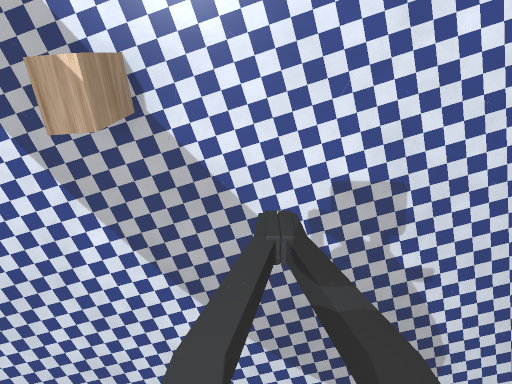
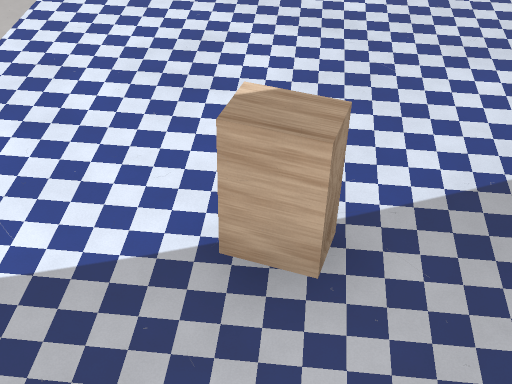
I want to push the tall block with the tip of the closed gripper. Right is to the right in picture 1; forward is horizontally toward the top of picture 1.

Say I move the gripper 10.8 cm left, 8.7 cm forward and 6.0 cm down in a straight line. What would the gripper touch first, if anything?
Nothing
